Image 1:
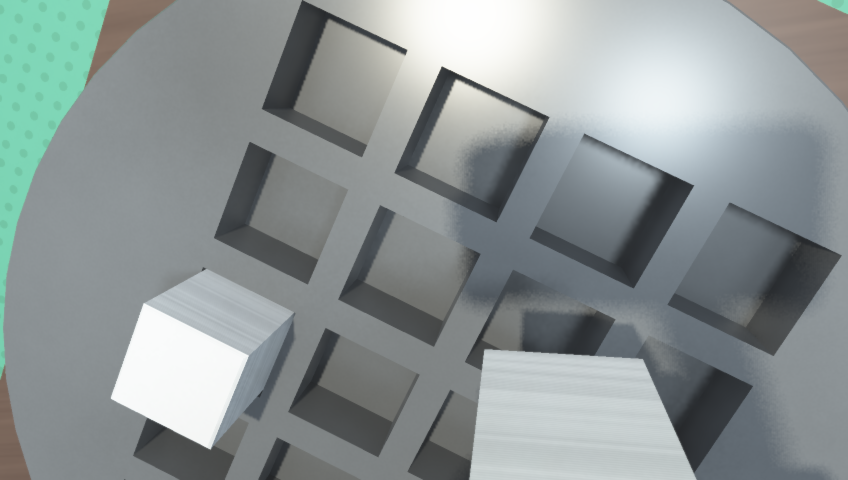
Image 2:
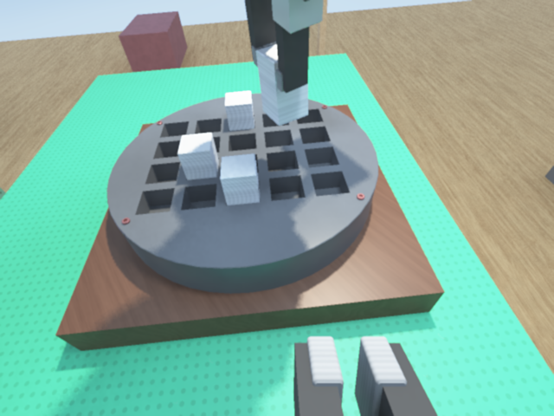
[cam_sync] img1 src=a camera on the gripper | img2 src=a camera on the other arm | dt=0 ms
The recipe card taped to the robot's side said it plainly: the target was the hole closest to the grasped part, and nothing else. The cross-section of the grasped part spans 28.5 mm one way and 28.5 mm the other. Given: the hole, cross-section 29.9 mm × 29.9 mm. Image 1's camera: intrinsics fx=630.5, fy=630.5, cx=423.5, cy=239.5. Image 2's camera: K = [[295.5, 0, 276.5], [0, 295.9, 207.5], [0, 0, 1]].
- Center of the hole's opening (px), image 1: (538, 341)
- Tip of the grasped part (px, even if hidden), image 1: (557, 421)
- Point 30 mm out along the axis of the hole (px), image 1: (541, 391)
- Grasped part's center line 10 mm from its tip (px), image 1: (561, 451)
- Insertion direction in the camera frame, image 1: [0.15, -0.22, 0.96]
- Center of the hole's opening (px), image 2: (282, 160)
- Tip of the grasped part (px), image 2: (285, 113)
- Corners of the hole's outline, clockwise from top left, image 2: (266, 153), (295, 150), (299, 168), (268, 171)
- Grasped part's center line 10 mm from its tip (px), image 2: (284, 103)
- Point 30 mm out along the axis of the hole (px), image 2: (280, 134)
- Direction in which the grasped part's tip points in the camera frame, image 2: [0.08, 0.66, 0.75]
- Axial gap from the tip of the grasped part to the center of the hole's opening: 50.8 mm
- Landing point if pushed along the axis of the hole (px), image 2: (287, 160)
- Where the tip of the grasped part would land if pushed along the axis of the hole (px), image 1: (547, 326)
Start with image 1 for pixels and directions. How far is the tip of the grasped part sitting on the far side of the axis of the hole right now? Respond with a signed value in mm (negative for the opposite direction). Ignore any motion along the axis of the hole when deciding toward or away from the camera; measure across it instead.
-4.0
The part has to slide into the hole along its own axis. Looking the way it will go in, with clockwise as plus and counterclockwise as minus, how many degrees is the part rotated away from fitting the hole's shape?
-24°
